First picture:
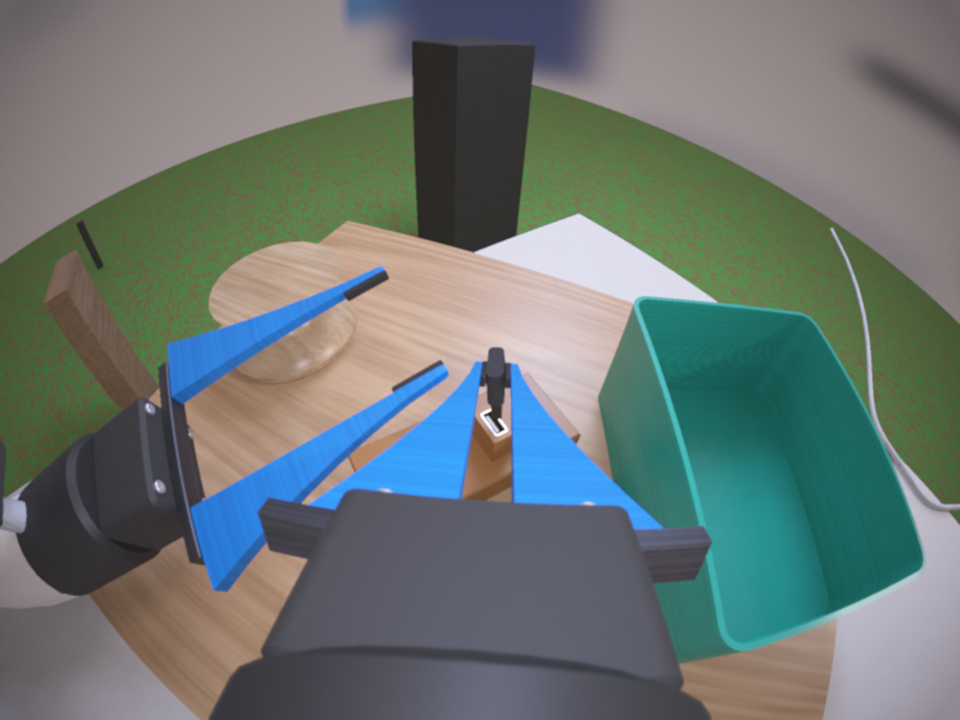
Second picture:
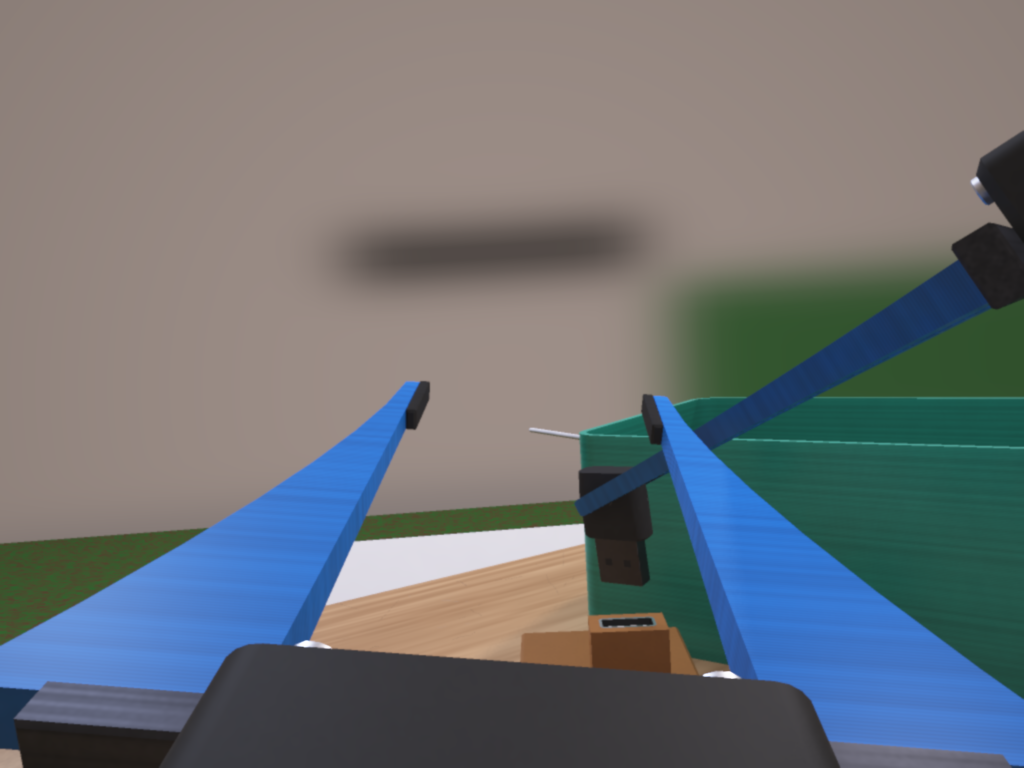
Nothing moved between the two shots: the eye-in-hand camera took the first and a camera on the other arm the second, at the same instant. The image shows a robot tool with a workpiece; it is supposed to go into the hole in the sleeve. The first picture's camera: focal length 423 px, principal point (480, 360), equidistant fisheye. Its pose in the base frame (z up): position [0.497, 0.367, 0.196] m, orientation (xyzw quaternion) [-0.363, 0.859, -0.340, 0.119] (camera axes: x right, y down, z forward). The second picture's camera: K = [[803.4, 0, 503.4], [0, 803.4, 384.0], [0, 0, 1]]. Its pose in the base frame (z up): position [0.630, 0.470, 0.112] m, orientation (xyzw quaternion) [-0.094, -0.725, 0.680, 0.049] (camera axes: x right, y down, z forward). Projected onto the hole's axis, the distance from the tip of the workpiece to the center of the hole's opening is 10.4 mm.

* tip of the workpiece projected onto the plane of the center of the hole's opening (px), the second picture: (627, 621)
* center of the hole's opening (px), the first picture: (494, 422)
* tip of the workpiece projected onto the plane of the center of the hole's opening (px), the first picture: (495, 421)
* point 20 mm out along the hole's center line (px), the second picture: (623, 544)
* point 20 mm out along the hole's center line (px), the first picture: (497, 395)
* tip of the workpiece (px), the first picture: (497, 408)
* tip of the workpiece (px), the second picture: (625, 581)
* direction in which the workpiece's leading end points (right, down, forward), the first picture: [0.05, 0.71, 0.70]
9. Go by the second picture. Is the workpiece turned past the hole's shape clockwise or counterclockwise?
clockwise
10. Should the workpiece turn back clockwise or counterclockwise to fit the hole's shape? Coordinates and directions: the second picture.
counterclockwise
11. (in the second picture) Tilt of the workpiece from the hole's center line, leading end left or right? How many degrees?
5° right
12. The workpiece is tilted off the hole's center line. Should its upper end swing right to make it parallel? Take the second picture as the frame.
yes
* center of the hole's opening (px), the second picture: (627, 622)
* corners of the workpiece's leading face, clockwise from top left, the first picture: (492, 398), (502, 398), (501, 419), (491, 419)
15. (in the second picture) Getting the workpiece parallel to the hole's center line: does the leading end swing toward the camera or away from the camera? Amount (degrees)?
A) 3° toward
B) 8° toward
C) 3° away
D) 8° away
A
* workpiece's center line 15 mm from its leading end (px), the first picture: (496, 385)
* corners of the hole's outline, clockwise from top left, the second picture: (601, 619), (651, 617), (654, 625), (602, 627)
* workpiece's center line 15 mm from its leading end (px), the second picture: (617, 524)
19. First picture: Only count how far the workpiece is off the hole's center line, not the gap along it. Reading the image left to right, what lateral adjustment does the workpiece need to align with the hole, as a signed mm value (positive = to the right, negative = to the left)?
-0.6 mm
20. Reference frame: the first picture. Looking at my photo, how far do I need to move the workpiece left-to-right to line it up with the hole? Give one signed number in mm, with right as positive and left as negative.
-0.6 mm
